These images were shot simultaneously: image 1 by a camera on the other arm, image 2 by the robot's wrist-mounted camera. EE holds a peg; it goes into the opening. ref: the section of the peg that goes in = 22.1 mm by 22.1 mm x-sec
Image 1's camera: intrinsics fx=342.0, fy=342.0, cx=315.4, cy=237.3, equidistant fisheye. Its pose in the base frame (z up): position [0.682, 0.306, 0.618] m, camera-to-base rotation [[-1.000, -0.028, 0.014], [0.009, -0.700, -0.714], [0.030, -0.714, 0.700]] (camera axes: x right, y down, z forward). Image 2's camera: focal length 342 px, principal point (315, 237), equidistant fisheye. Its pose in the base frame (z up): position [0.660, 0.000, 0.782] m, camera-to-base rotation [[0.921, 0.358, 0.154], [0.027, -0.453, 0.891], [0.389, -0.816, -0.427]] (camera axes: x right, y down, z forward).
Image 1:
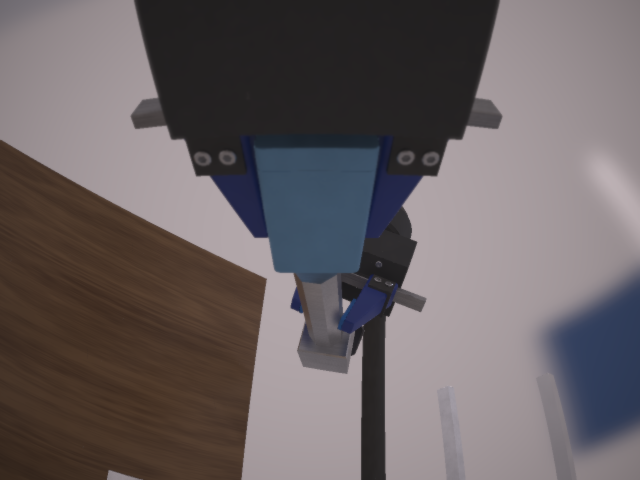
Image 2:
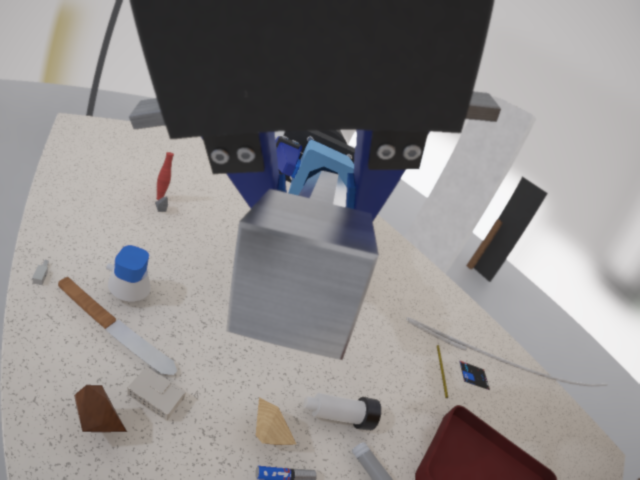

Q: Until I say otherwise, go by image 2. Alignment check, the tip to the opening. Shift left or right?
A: Left

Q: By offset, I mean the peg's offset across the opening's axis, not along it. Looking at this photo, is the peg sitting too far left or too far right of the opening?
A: It's sitting too far right.

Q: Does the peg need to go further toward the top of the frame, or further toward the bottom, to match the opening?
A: Further toward the bottom

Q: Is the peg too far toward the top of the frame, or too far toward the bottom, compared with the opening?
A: Too far toward the top

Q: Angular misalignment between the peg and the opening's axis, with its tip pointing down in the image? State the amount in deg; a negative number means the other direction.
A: 0

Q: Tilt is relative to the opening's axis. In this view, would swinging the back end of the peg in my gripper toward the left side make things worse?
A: Yes

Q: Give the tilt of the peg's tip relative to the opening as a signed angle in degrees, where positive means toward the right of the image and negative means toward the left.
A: +6°
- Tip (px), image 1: (316, 264)
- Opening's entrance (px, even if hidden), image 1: (316, 239)
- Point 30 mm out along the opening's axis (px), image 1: (316, 276)
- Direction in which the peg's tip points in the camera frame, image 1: [-0.09, -0.66, -0.75]
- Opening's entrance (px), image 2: (323, 185)
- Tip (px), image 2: (325, 191)
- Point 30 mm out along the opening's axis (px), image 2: (324, 198)
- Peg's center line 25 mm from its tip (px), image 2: (321, 204)
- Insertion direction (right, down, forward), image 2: [0.00, -0.37, 0.93]
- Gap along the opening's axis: 22.3 mm
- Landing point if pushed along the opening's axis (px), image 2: (324, 183)
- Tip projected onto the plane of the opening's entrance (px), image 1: (316, 235)

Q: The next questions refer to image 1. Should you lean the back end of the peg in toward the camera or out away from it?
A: away

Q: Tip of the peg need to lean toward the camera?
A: Yes
